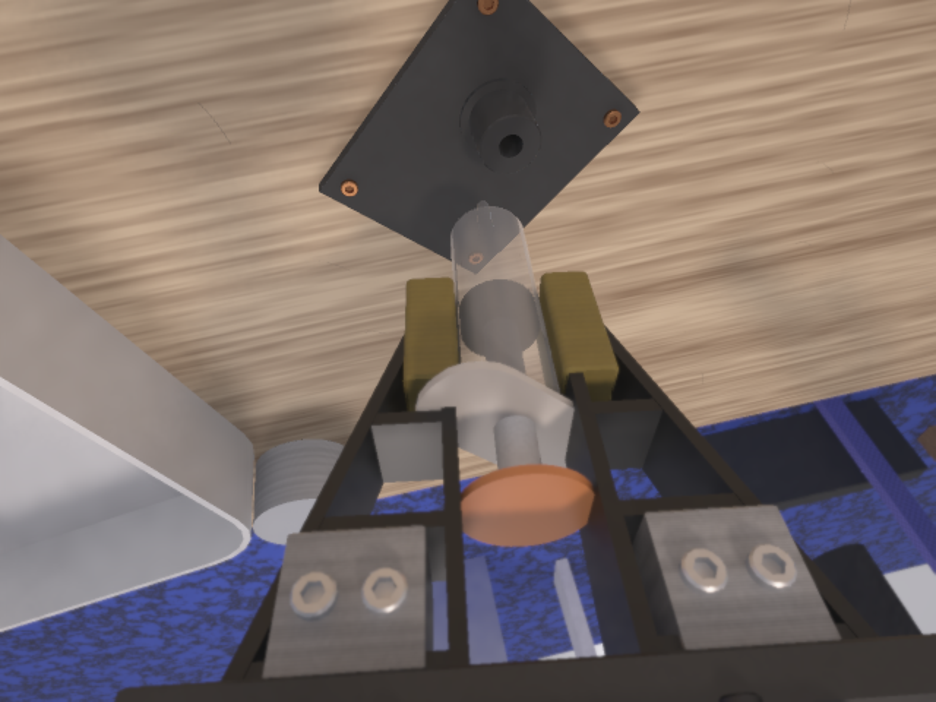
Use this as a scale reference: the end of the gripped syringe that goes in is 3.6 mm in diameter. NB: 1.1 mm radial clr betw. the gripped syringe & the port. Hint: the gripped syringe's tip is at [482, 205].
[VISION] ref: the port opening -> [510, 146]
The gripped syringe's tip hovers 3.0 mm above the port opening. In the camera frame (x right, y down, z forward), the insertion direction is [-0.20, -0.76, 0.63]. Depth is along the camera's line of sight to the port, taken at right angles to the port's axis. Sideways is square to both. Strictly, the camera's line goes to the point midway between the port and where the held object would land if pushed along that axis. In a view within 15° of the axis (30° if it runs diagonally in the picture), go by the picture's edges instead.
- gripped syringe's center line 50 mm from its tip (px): [503, 350]
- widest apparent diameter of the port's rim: 26 px
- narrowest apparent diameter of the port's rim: 21 px
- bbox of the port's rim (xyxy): [498, 134, 523, 157]
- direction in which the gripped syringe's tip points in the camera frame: [-0.06, -0.71, 0.71]
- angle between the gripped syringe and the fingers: 0 degrees
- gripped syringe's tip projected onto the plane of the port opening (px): [480, 198]
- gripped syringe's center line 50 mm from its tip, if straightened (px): [538, 363]

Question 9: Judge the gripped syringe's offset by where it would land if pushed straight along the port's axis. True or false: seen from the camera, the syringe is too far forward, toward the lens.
False

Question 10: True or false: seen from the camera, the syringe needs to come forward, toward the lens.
True

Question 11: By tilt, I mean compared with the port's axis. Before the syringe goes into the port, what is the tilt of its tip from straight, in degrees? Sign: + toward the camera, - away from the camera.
-8°

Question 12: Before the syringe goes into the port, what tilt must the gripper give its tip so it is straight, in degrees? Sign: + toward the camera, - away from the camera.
+8°

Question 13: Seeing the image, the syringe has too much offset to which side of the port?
The left

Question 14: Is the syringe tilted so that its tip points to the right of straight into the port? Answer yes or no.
yes

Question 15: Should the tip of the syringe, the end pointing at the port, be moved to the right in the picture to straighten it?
No
